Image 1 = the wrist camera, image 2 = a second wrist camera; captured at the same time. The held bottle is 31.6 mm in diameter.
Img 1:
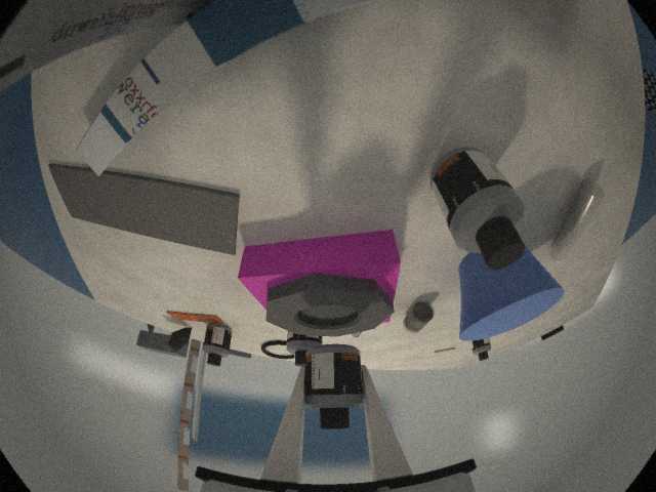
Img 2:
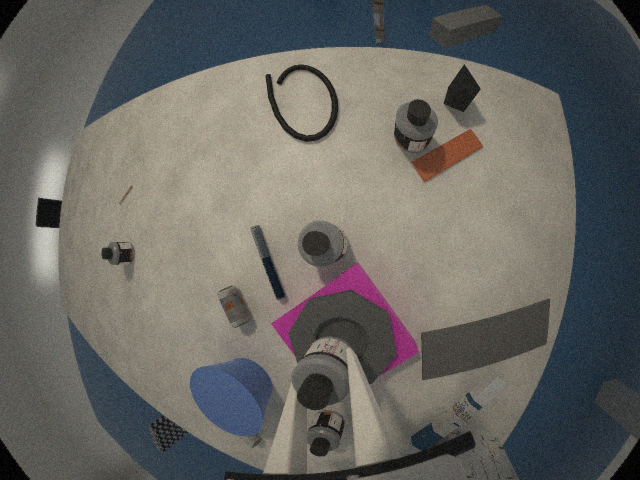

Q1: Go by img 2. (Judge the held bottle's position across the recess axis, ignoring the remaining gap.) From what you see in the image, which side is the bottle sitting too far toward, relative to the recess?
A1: The left
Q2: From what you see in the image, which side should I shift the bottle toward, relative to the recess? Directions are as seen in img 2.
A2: The right
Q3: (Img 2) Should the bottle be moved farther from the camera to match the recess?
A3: No
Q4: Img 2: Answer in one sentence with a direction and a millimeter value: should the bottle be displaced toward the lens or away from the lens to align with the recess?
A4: It should be displaced 1.8 mm toward the lens.
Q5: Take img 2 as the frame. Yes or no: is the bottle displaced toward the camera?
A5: No
